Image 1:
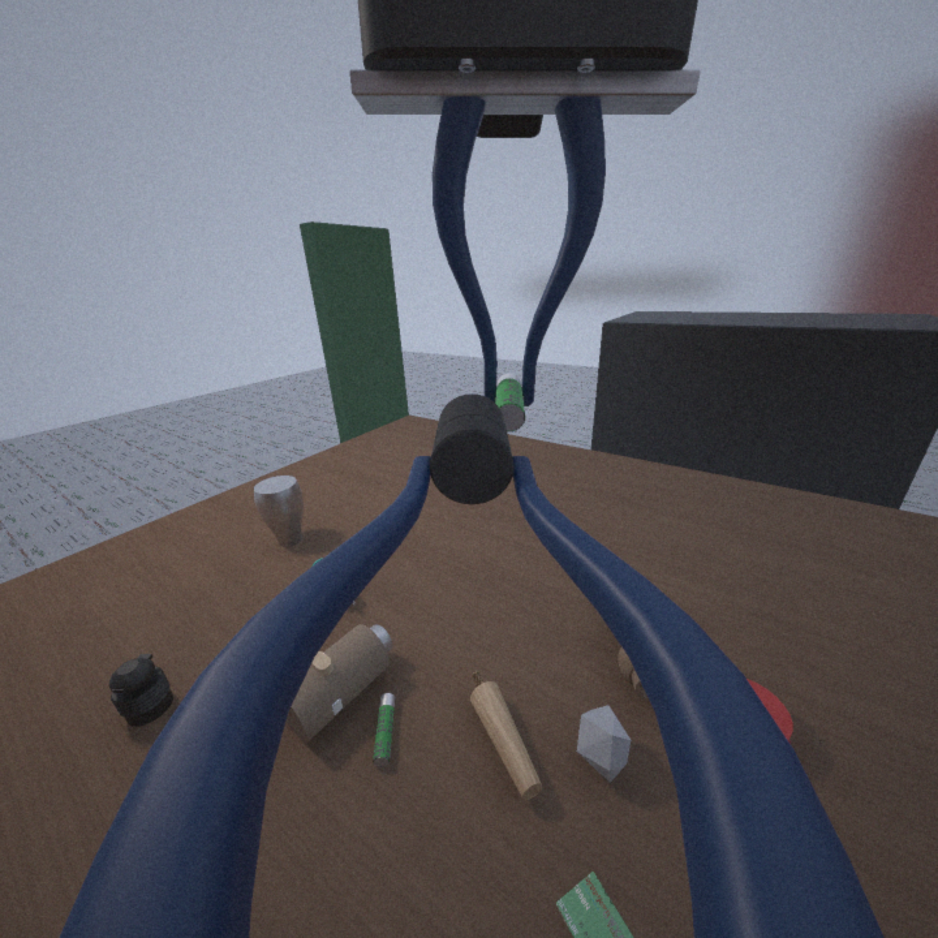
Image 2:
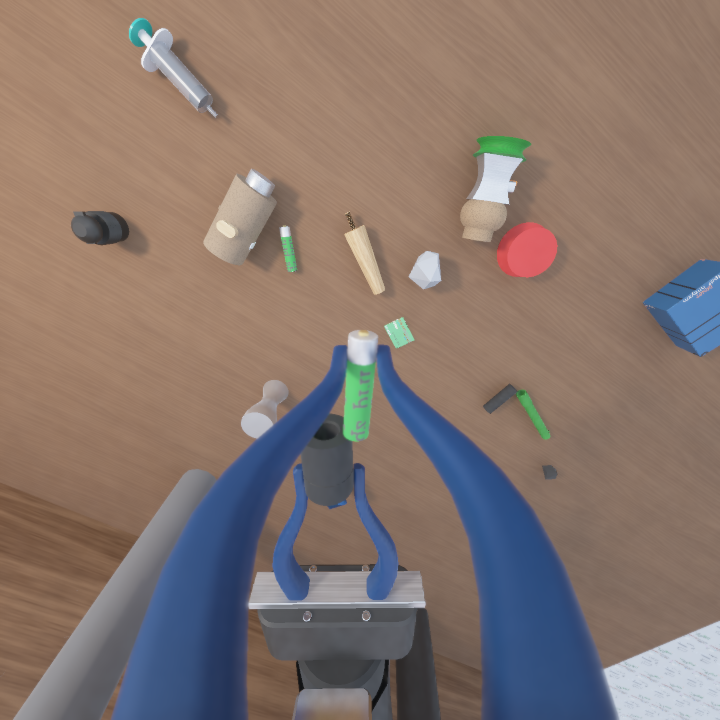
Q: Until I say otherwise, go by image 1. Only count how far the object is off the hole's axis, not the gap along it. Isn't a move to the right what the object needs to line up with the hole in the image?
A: No
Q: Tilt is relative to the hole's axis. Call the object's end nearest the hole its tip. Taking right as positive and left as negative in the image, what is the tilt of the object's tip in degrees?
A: -4°
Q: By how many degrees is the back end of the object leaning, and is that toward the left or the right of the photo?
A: 4°, toward the right.
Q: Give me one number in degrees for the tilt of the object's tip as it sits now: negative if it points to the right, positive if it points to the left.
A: +4°
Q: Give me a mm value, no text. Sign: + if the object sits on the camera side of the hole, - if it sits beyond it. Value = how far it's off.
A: 1
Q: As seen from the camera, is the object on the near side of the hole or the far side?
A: near
